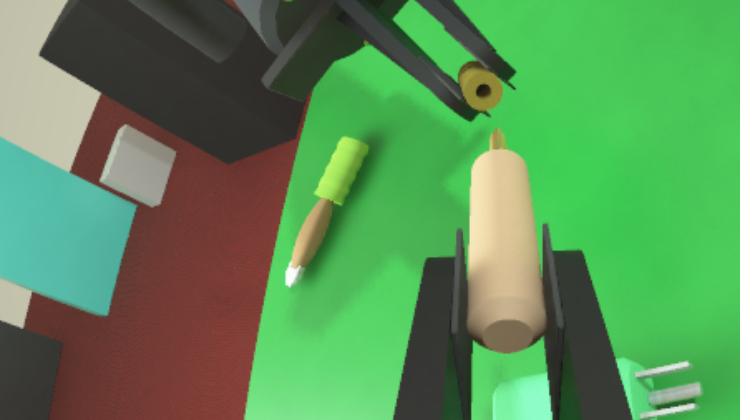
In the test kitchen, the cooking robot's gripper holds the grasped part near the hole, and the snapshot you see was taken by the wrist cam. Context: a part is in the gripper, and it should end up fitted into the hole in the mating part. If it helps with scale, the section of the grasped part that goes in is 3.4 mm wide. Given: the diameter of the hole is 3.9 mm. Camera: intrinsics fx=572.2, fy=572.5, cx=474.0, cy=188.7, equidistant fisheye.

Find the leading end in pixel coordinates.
[497, 128]
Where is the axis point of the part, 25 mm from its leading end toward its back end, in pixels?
[500, 191]
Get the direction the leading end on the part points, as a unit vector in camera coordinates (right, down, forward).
[0.01, -0.53, 0.85]
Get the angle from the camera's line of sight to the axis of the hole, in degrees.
12
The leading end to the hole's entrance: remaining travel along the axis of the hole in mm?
Can't tell exactly from nearly end-on: roughly 19 to 34 mm. A side view would settle it.
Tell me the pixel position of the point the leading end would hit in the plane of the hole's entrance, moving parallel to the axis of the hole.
[484, 106]
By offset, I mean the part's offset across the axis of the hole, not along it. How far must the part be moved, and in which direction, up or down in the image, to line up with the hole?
3.7 mm up
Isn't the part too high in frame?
No
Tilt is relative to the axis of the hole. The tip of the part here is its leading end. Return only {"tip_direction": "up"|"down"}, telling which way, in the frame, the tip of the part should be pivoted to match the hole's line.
{"tip_direction": "down"}
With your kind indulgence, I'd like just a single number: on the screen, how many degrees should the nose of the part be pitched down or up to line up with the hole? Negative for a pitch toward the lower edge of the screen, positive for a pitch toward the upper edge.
-12°
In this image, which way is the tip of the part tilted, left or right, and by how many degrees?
Right, 6 degrees
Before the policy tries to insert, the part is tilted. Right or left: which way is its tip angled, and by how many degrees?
Right, 6 degrees
